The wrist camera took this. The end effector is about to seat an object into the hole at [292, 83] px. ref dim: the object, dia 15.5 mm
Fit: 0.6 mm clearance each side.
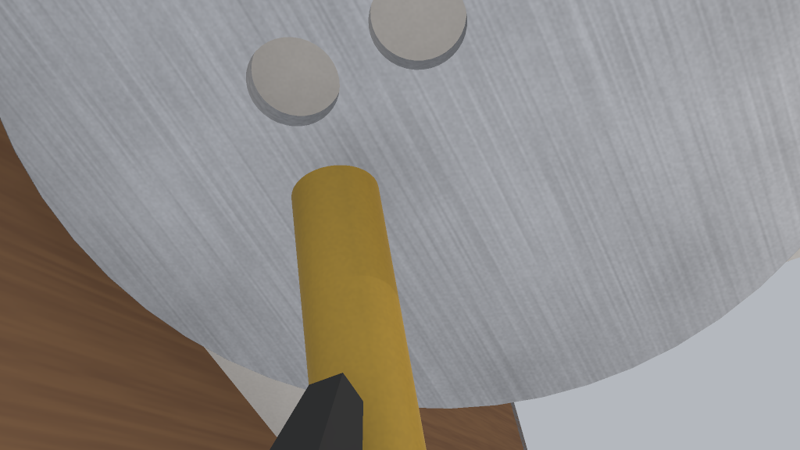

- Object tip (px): (335, 194)
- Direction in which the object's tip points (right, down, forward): [-0.15, -0.79, 0.60]
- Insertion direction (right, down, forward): [0.04, -0.52, 0.85]
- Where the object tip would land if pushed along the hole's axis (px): (341, 168)
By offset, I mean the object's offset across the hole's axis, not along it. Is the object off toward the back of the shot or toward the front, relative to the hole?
Toward the back
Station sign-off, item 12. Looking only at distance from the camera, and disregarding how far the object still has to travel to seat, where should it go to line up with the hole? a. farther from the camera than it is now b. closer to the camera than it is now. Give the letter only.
b
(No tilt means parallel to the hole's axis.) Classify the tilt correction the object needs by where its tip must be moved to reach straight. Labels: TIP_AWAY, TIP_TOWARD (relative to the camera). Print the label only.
TIP_AWAY
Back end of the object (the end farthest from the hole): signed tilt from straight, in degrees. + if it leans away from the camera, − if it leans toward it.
17°
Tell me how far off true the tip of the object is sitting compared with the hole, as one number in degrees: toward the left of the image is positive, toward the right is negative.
18°
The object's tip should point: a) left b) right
b
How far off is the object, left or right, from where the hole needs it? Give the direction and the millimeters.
13 mm right
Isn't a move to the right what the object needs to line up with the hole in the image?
No
